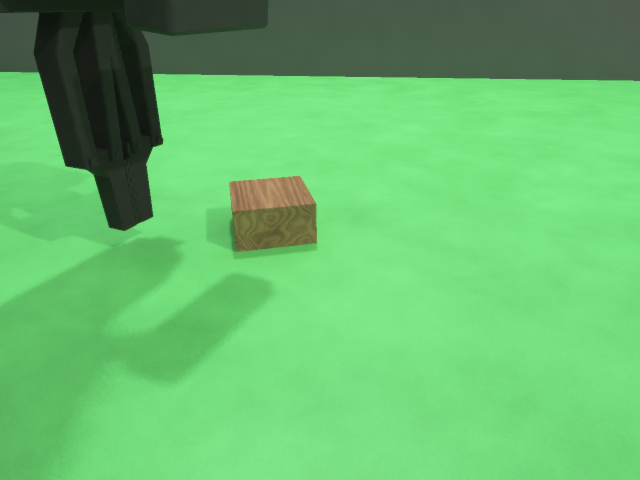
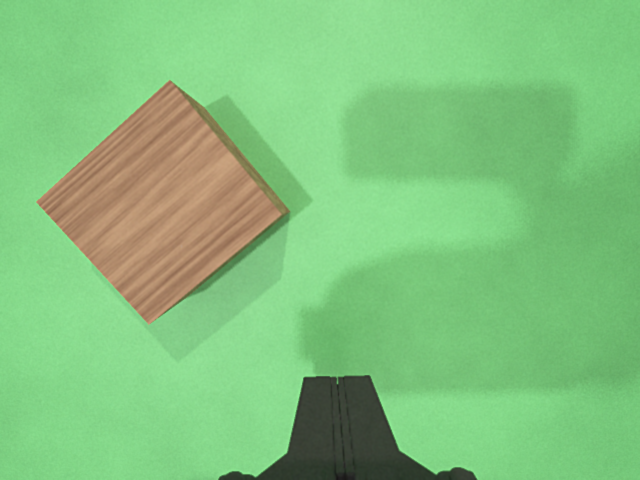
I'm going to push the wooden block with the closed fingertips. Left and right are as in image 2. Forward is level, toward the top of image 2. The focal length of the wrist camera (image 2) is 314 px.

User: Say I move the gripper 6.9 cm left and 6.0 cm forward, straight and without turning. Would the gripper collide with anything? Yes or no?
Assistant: Yes

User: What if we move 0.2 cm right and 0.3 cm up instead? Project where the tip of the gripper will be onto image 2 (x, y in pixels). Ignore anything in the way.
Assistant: [345, 398]

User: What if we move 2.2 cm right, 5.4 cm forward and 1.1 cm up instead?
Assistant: [424, 232]

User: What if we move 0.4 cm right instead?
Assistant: [349, 392]
